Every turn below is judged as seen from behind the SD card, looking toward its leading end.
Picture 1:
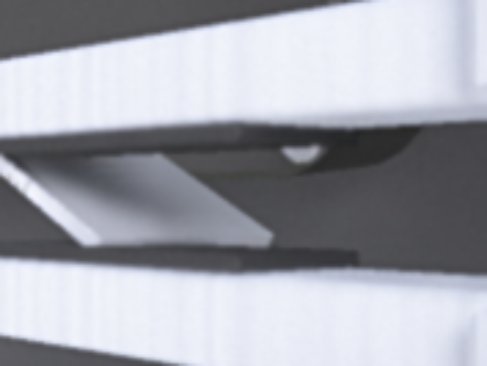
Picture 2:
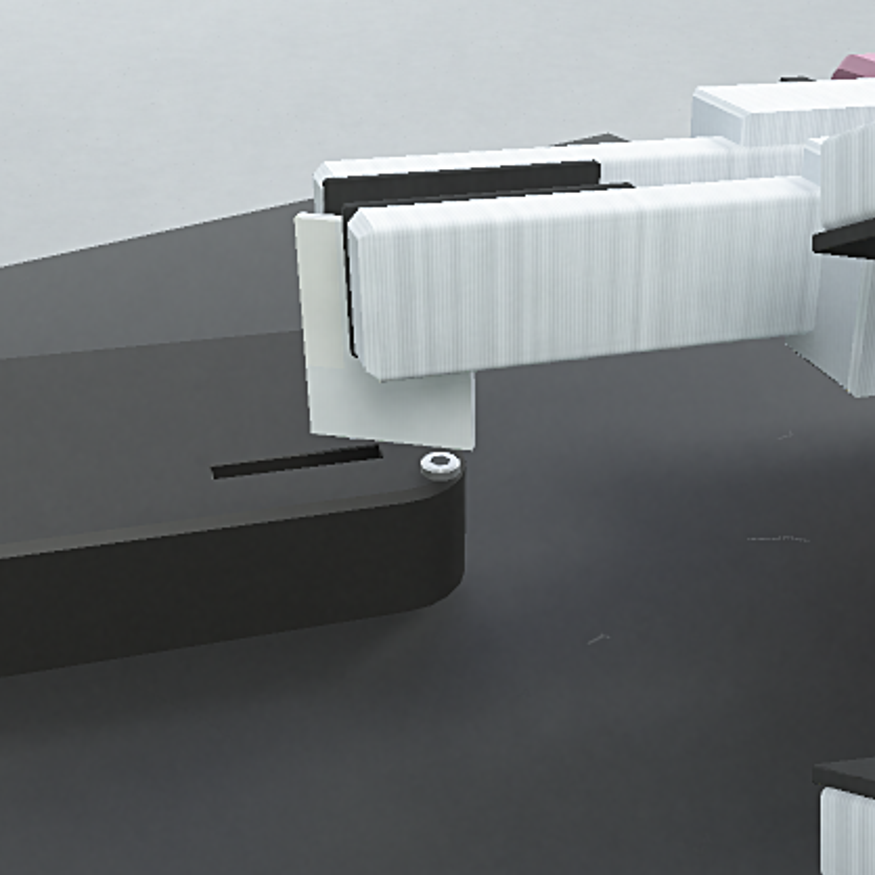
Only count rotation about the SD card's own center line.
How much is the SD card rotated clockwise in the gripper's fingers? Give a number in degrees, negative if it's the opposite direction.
+31.3
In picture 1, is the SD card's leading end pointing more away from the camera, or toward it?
away
